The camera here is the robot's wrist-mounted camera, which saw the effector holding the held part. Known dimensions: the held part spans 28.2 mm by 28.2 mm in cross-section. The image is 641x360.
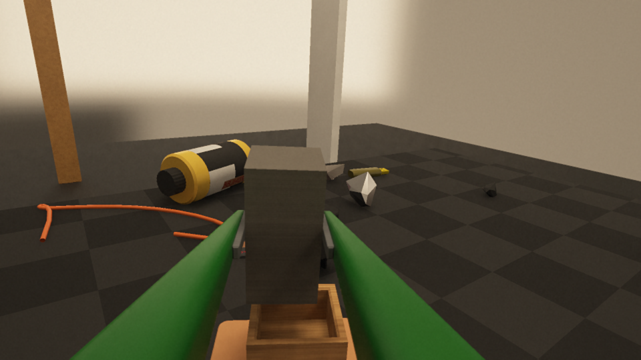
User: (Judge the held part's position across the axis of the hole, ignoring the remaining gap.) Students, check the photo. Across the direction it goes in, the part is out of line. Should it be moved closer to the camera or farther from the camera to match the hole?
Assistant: Closer
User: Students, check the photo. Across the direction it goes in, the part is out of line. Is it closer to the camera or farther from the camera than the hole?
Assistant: Farther
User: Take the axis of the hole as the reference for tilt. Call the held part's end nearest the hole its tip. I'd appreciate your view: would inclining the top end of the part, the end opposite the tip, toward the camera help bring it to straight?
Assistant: No
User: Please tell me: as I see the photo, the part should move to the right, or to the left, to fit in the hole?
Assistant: To the right
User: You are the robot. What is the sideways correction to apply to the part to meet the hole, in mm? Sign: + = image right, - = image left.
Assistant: +6.3 mm
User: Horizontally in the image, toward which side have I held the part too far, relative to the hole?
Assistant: The left.
